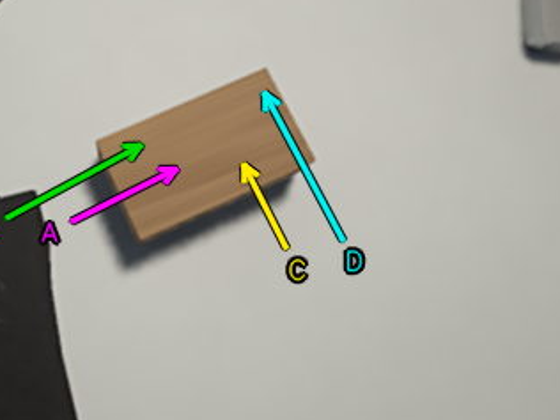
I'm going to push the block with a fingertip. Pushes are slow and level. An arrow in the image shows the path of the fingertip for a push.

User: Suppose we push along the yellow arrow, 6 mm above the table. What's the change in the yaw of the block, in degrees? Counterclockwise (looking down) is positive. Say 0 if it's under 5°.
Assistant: 15
